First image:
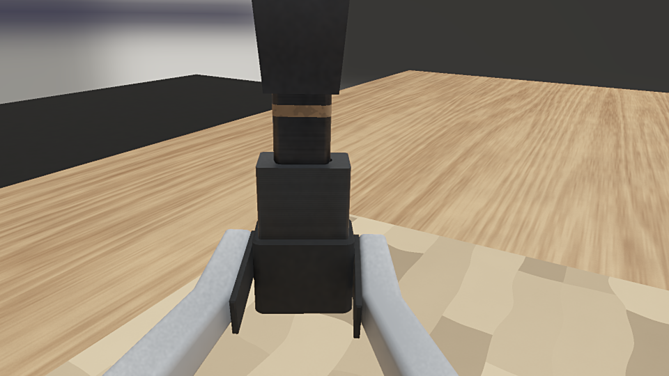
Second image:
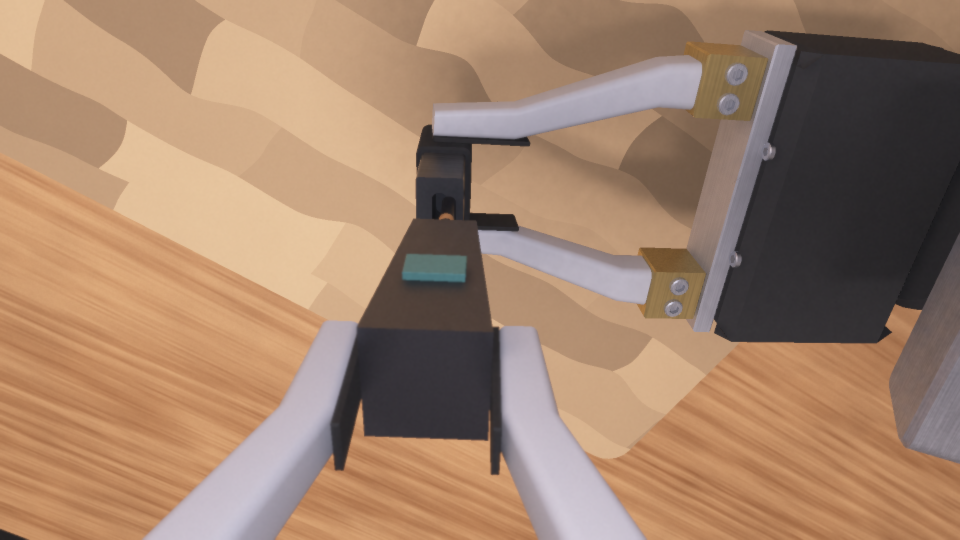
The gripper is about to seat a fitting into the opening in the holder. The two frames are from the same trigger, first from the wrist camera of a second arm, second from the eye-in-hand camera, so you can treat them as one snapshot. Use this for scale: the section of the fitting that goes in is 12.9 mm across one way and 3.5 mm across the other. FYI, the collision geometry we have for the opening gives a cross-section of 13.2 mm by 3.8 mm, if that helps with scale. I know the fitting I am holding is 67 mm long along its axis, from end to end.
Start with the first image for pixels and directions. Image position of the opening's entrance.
(303, 159)
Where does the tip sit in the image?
(302, 162)
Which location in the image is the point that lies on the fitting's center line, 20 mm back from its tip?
(301, 72)
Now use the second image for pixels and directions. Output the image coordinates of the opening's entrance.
(439, 216)
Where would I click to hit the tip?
(449, 218)
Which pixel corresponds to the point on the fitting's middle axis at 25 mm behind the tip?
(442, 266)
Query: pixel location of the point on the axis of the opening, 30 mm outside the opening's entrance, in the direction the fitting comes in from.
(431, 275)
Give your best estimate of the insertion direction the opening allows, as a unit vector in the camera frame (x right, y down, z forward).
[0.01, -0.49, 0.87]
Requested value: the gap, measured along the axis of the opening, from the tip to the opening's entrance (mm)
0
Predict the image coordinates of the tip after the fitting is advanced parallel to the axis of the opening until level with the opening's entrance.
(449, 218)
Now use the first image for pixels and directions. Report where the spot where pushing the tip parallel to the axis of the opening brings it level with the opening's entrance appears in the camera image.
(302, 163)
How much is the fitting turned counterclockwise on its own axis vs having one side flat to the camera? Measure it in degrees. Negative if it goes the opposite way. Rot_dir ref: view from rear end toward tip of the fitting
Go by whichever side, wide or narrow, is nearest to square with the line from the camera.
-1
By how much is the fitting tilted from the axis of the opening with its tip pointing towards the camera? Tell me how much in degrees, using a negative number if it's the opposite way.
1
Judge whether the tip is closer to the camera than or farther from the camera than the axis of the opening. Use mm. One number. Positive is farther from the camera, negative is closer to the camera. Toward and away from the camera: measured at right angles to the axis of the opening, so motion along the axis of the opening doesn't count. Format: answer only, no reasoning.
-2
